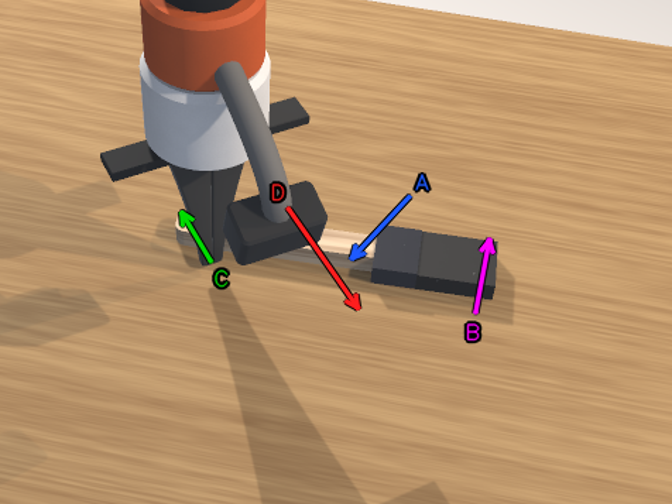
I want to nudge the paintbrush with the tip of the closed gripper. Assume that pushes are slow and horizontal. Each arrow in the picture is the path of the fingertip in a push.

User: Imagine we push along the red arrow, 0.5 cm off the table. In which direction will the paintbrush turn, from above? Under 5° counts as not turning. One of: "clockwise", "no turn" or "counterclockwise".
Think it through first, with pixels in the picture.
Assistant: The push goes from (288, 208) to (357, 307).
In the picture, it goes mostly down.
The center of mass is at (359, 251).
The push's line passes left of the center of mass.
Pushing down, left of the center of mass, turns it counterclockwise.
Answer: counterclockwise
